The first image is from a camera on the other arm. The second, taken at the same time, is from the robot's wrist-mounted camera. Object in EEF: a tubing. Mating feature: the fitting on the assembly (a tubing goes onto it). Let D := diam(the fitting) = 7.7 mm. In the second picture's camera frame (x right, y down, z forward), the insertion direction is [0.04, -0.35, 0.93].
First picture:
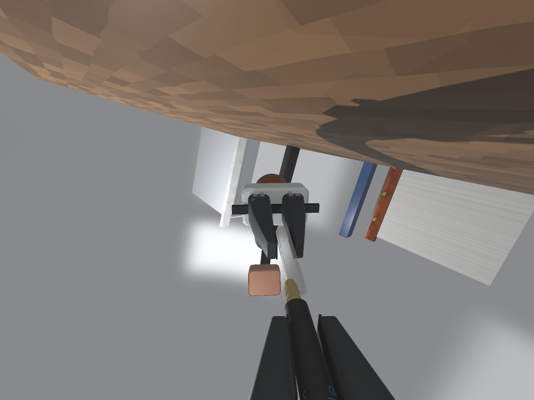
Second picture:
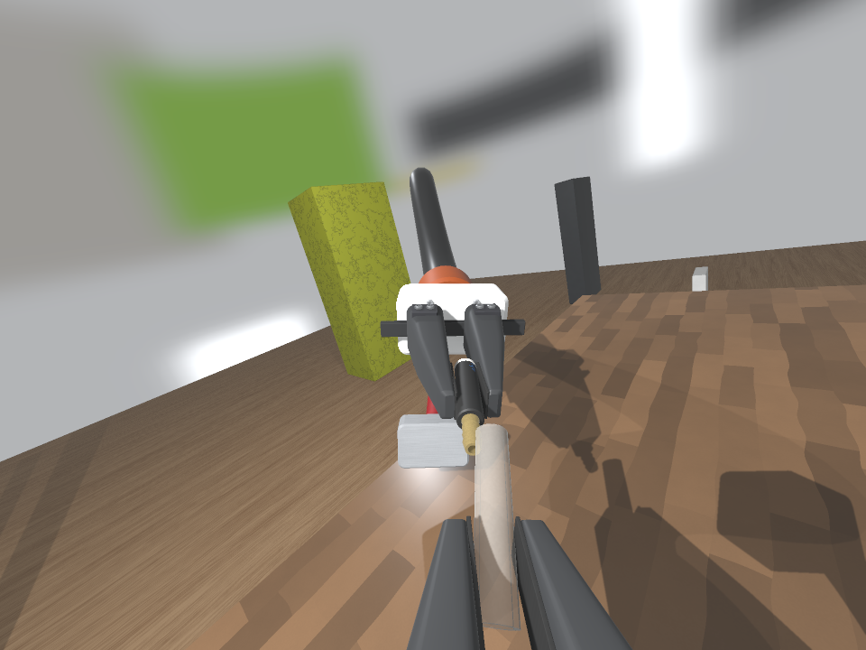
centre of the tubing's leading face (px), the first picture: (298, 293)
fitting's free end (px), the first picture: (289, 282)
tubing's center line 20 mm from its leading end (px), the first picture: (290, 263)
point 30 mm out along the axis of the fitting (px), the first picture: (282, 252)
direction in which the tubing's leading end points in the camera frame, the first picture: [0.15, 0.62, -0.77]
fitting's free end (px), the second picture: (473, 449)
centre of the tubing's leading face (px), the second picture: (491, 431)
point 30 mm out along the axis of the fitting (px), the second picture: (480, 529)
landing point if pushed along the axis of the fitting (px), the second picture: (490, 427)
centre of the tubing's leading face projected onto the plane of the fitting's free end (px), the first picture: (299, 295)
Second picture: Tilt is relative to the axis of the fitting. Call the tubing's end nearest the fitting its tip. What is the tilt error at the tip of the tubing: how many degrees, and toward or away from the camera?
19° toward the camera
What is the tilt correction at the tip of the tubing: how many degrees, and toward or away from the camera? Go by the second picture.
19° away from the camera
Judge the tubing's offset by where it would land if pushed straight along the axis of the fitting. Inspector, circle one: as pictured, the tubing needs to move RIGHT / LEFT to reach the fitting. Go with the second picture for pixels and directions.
Left
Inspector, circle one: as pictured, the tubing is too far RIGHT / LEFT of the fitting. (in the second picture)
Right
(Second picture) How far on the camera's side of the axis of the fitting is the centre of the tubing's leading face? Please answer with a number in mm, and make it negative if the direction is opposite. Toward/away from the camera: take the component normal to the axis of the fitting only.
9.2
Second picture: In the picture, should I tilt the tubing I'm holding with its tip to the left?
Yes
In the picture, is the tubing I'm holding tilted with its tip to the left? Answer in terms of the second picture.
No
